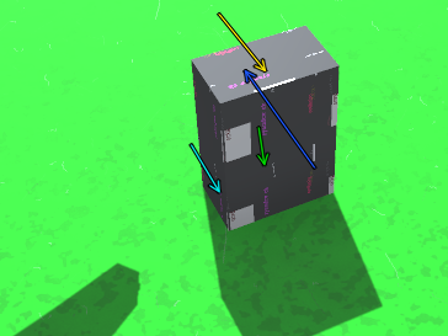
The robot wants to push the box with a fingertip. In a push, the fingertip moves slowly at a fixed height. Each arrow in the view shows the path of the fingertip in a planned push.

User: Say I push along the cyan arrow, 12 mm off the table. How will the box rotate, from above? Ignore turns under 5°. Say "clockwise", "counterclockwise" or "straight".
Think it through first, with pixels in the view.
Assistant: The push goes from (191, 144) to (219, 191).
In the view, it goes mostly down.
The center of mass is at (266, 129). Projected to the push's height, it's at (267, 175).
The push's line passes left of the center of mass.
Pushing down, left of the center of mass, turns it counterclockwise.
Answer: counterclockwise
